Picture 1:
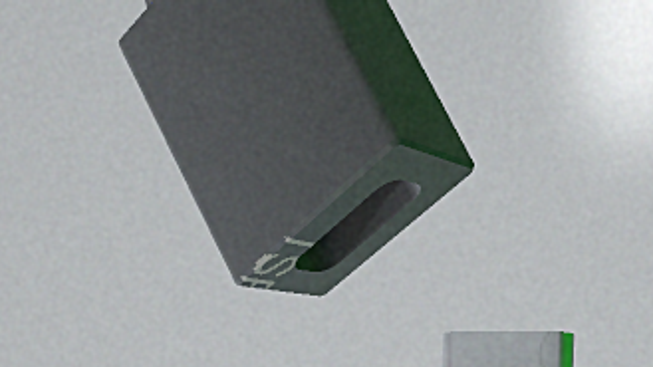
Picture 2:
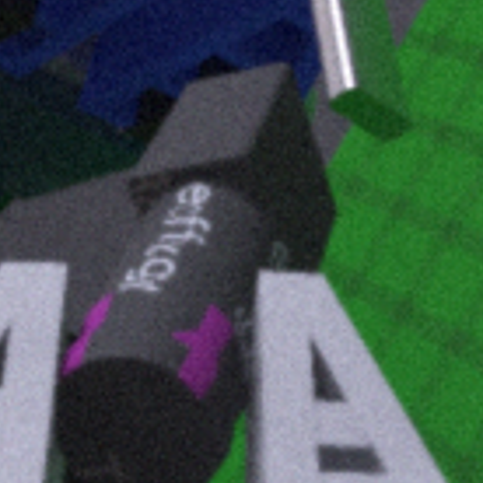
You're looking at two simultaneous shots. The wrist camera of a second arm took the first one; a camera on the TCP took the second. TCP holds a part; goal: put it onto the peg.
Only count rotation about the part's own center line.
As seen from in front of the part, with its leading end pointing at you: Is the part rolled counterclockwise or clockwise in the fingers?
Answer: Clockwise
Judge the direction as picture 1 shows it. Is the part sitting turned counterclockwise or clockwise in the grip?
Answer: Clockwise
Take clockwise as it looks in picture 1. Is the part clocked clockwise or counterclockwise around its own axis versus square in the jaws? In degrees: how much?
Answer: 21° clockwise
